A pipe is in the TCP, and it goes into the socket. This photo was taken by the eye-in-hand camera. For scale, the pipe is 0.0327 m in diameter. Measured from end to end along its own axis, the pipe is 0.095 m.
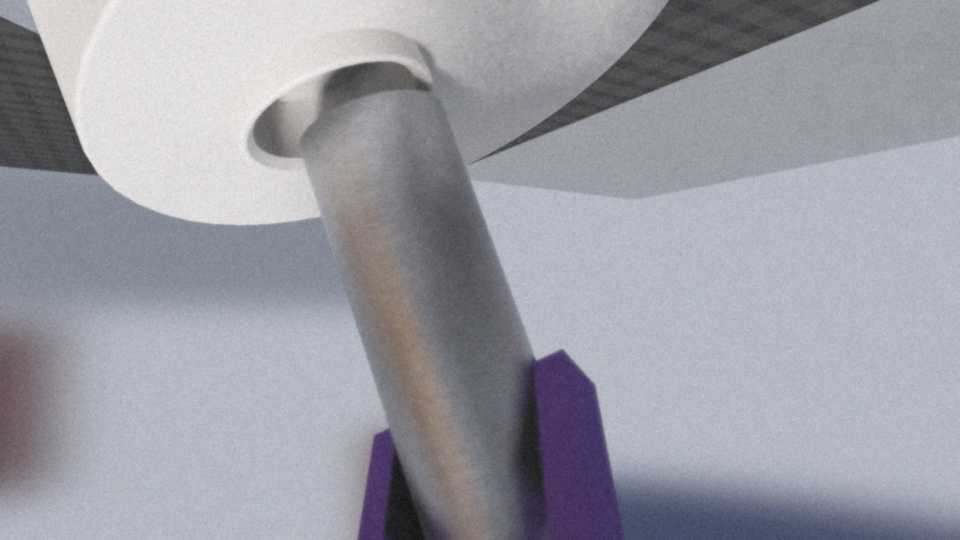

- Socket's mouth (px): (341, 121)
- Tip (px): (373, 130)
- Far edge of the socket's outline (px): (357, 152)
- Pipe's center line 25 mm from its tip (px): (409, 234)
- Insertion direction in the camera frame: [-0.42, -0.89, 0.14]
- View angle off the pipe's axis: 66°
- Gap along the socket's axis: 1.7 mm
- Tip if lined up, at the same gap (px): (344, 128)
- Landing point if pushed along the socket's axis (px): (370, 123)

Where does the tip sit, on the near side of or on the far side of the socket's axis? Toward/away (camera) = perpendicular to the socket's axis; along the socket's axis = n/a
Far side

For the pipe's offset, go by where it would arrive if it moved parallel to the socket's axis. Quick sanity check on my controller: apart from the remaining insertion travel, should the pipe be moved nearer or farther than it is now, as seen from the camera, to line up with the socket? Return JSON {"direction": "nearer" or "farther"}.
{"direction": "nearer"}

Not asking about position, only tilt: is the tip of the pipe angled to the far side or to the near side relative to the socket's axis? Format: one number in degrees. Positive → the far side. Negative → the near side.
0

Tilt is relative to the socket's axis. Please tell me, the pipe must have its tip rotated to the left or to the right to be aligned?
To the left.

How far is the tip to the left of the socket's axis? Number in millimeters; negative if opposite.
-5.3

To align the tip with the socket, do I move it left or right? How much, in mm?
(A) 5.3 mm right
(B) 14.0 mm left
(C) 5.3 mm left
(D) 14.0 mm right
C
